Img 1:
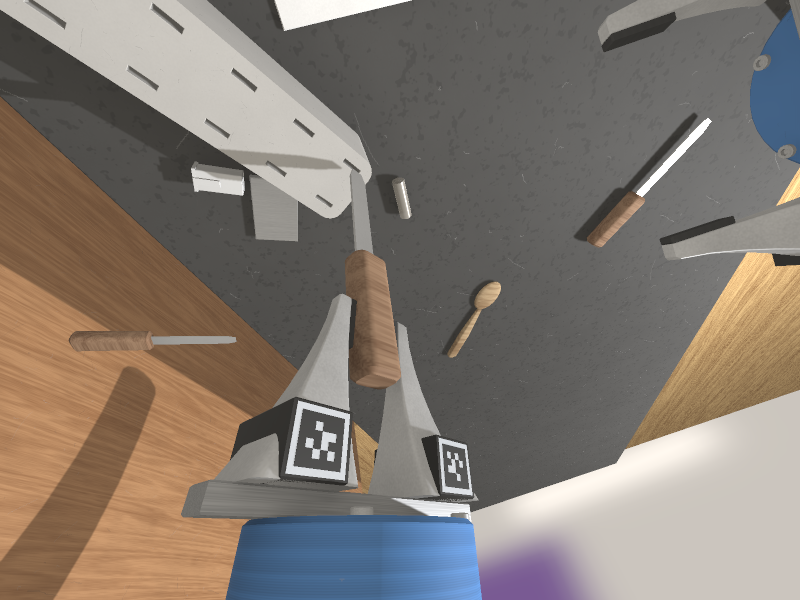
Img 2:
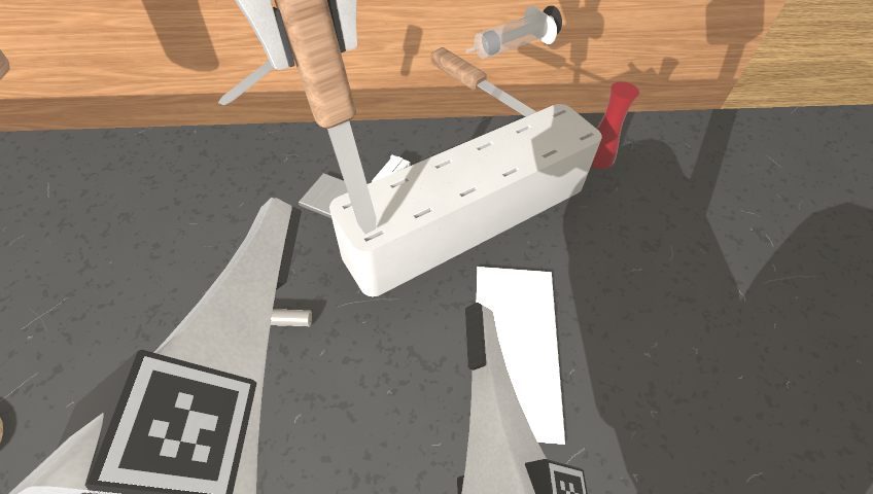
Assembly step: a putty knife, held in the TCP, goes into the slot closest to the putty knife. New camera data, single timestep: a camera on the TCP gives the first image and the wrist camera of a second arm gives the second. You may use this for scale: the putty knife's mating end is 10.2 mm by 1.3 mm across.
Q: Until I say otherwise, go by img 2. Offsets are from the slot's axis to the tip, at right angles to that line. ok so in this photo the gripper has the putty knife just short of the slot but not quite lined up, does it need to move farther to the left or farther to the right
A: farther to the right

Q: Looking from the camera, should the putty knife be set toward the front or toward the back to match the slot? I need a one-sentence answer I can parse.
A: It should be set toward the back.

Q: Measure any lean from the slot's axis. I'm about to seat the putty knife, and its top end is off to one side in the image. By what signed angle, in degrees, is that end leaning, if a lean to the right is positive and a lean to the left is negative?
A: -6°

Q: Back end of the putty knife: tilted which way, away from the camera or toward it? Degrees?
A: Away from the camera, 8°

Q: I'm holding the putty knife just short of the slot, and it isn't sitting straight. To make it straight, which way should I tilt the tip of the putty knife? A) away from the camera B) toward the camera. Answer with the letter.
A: A

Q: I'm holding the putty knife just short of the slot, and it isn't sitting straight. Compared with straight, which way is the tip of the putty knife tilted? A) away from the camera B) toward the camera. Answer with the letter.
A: B
